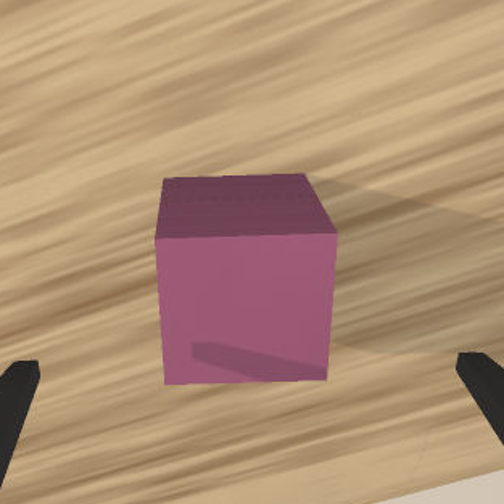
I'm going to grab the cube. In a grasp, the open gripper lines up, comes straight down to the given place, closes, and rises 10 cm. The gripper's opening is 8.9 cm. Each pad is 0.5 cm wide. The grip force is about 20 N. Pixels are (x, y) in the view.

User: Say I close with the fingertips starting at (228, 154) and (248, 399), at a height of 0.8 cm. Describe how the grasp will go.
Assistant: It's held firmly, and lifts cleanly.
